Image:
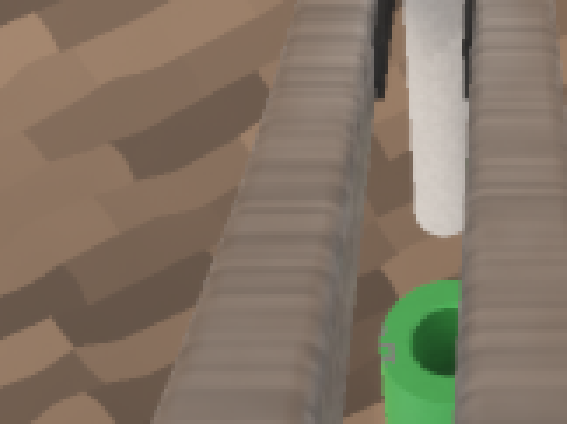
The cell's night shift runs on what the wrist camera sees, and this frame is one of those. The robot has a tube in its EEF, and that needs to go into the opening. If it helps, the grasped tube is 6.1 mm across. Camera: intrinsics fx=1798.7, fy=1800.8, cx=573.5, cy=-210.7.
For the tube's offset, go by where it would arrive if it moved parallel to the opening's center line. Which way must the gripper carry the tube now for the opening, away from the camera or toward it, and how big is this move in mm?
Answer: Toward the camera, 2.8 mm.
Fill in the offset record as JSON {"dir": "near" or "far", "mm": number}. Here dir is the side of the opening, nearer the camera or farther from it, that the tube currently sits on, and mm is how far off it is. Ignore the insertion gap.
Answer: {"dir": "far", "mm": 2.8}
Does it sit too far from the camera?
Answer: Yes.
